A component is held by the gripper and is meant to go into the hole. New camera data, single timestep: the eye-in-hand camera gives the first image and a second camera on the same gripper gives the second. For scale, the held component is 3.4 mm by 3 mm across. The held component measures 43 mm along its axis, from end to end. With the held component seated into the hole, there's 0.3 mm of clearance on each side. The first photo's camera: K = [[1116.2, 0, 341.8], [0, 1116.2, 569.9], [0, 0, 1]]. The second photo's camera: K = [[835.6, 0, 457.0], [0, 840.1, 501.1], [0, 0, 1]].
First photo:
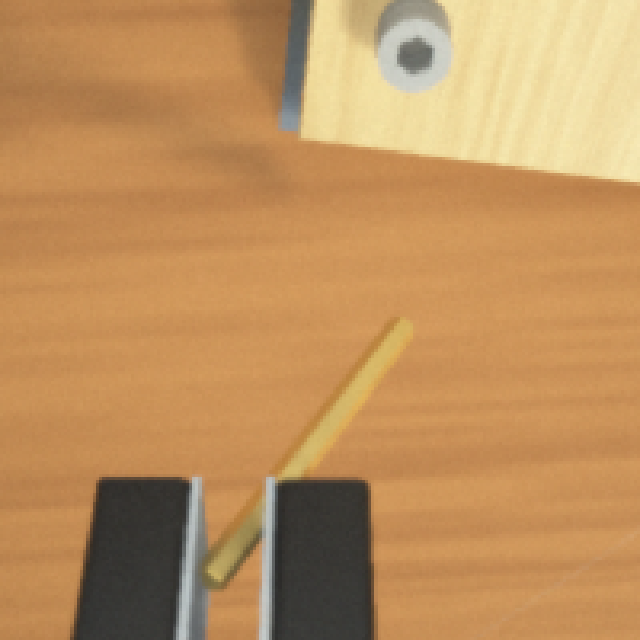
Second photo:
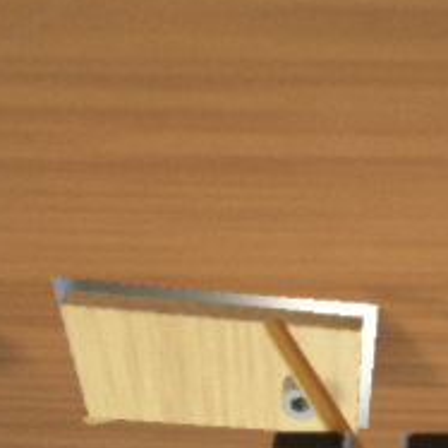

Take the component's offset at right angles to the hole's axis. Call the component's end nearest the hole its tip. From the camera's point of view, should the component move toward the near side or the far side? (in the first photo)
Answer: Toward the near side.
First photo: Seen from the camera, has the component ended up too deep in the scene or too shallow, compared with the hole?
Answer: Too deep
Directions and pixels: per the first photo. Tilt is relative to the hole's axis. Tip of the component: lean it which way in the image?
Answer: Left
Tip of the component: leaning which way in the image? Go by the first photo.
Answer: Right
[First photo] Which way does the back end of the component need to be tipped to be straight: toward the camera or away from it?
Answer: The back end needs to be tipped away from the camera.
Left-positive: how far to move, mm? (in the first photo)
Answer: -2 mm
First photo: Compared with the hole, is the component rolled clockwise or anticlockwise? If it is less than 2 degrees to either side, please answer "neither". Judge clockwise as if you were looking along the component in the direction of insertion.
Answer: anticlockwise
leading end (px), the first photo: (402, 327)
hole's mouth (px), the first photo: (414, 57)
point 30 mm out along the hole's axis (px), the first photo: (424, 241)
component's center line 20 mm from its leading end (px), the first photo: (321, 433)
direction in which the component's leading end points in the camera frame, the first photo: [0.46, -0.68, 0.57]
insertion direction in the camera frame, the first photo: [0.01, -0.80, 0.59]
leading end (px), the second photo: (273, 325)
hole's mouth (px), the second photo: (300, 405)
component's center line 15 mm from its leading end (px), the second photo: (310, 385)
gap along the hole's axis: 11 mm
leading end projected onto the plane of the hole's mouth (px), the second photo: (279, 284)
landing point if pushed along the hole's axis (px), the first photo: (400, 267)
